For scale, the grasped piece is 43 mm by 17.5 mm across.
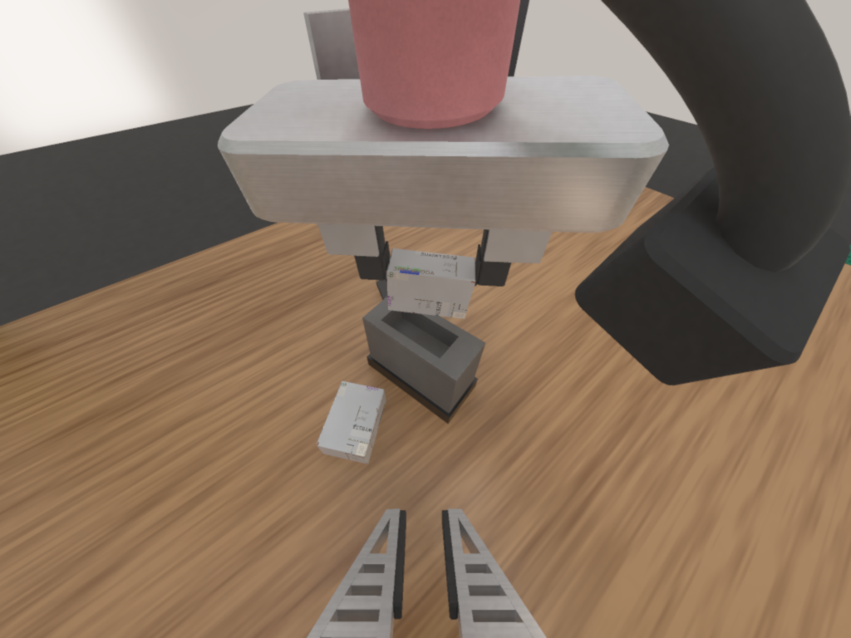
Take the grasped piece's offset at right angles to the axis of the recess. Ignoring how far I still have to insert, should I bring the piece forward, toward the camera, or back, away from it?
I should bring it forward.

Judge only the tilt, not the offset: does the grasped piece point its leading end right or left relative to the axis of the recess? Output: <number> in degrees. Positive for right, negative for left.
-2.9

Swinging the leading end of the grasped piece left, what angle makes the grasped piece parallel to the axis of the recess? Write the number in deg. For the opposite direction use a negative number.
-2.9

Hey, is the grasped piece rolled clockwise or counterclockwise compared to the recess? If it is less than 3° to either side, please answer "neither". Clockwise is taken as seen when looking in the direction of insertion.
counterclockwise

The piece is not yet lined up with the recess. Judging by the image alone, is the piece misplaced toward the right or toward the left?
Toward the right

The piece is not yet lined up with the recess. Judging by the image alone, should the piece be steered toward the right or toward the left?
Toward the left
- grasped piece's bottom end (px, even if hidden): (427, 303)
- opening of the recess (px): (418, 328)
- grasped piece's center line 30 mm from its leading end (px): (432, 263)
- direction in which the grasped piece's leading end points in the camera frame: [-0.05, 0.61, 0.79]
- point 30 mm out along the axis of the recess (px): (419, 293)
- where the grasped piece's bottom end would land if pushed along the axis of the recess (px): (426, 320)
